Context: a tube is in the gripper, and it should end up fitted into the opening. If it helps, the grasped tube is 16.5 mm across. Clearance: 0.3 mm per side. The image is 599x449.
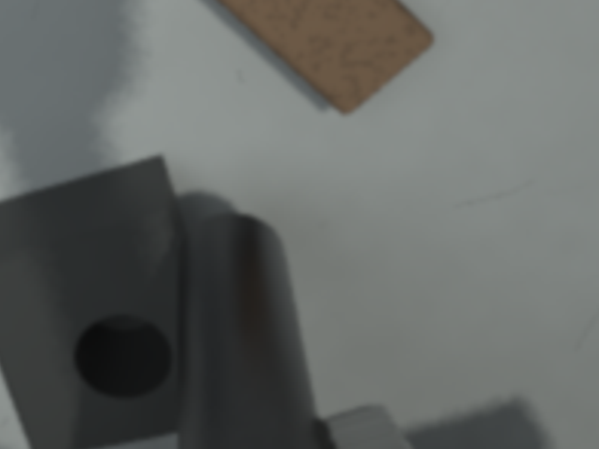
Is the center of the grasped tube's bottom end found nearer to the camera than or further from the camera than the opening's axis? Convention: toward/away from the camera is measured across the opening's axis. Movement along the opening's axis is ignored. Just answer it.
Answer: nearer
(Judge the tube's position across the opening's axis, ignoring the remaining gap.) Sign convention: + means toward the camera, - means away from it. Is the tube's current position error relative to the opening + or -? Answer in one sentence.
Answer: The error is +.
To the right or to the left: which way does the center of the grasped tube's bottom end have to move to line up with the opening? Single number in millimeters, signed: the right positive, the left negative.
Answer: -19
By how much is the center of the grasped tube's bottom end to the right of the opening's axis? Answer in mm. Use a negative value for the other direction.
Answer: 19
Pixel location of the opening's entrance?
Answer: (122, 357)
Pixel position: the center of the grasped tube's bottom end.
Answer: (230, 260)
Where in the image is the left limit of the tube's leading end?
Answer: (176, 263)
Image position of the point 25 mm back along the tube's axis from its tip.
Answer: (237, 329)
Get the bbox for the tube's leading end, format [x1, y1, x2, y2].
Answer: [177, 212, 285, 305]
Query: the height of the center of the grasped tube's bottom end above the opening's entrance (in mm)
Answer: 9 mm
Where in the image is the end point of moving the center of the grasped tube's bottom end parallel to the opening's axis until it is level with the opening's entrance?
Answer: (226, 239)
